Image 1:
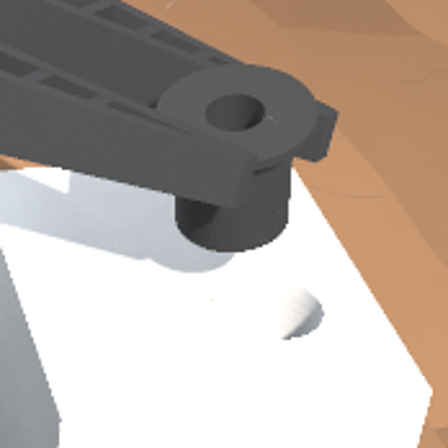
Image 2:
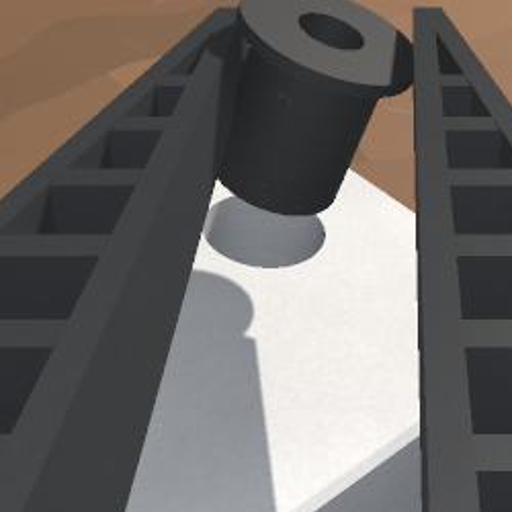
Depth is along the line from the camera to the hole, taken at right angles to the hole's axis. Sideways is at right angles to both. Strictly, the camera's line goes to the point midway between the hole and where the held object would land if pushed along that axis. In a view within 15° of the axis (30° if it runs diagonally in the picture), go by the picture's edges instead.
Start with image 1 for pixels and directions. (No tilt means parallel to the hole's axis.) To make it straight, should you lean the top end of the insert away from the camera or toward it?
away
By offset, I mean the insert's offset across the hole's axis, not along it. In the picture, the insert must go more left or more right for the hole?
More right
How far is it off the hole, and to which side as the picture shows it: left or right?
8.9 mm to the left
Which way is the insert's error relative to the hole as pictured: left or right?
Left
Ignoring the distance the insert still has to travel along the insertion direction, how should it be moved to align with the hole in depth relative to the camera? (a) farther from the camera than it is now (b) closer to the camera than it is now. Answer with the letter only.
b
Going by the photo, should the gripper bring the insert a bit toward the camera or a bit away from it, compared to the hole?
A bit toward the camera, 3.6 mm.
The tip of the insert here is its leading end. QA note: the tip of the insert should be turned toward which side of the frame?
Left
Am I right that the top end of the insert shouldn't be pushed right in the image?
No
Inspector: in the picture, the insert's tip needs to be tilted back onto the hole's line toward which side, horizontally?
Left
